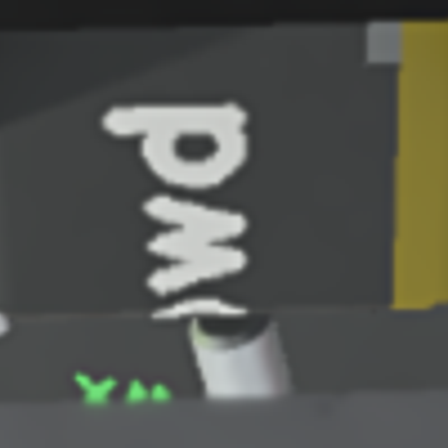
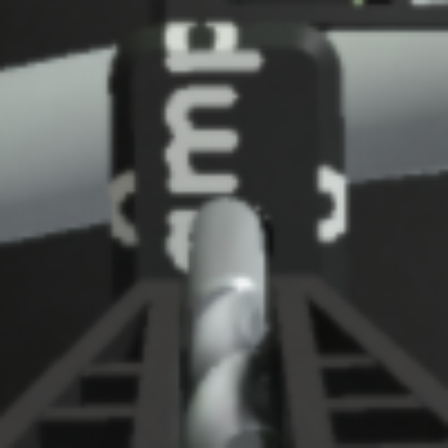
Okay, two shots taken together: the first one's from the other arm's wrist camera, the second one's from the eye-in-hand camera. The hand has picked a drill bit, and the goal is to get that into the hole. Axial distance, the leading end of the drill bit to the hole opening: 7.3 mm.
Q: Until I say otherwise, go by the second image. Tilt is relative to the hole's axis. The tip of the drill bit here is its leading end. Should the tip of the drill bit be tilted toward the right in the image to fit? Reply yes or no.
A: yes
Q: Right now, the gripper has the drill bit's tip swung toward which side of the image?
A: Left
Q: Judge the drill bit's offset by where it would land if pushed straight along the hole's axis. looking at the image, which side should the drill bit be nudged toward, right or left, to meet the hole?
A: right
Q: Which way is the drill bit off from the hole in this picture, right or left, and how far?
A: Left, 1 mm
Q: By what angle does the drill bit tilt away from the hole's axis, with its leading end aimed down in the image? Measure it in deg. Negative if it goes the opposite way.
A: -12
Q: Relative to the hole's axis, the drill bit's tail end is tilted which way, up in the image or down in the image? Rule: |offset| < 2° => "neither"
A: down
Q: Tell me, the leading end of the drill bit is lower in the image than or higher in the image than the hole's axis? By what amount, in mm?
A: 1 mm higher
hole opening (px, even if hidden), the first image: (242, 247)
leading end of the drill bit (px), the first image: (229, 316)
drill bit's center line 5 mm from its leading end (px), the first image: (244, 367)
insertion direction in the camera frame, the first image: [0.00, -0.88, -0.47]
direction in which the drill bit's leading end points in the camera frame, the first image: [-0.21, -0.87, -0.45]
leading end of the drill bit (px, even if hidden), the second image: (225, 231)
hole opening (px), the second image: (238, 240)
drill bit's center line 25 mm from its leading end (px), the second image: (227, 309)
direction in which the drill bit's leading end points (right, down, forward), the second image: [-0.03, -0.26, 0.97]
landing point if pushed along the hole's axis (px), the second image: (226, 228)
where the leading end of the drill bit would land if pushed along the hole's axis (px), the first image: (227, 238)
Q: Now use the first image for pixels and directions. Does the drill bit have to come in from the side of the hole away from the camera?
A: Yes
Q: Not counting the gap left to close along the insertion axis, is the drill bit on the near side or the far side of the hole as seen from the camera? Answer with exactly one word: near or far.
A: far
